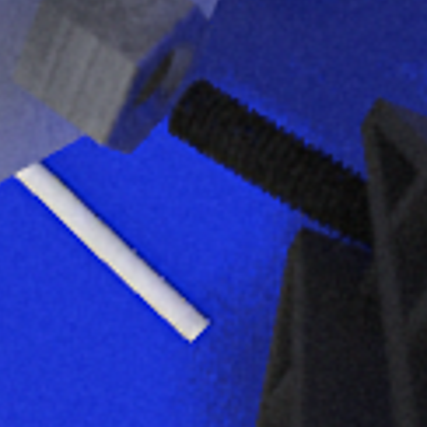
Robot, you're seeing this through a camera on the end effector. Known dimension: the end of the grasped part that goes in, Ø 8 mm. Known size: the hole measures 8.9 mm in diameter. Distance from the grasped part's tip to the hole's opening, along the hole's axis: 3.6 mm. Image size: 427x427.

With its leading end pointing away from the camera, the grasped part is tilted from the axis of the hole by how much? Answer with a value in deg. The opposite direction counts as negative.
3
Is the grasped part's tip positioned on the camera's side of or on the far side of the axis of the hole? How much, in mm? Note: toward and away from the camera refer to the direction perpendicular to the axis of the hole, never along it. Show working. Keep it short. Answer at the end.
Leading end at (185, 105), hole at (163, 84)
Gap along the axis ≈ 3.6 mm
Pushed straight in, it lands at (161, 89)
Its miss has a component of 1.6 px away from the camera
Scale that way ≈ 2.43 px/mm
Offset = 1.6 / 2.43 = 0.7 mm
Final answer: Far side, 0.7 mm
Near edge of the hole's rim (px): (153, 78)
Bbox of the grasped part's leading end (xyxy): [166, 77, 204, 133]
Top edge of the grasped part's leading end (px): (202, 78)
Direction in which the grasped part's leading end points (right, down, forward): [-0.83, -0.46, 0.32]
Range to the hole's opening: 11.0 cm
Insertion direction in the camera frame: [-0.82, -0.51, 0.27]
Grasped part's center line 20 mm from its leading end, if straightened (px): (328, 199)
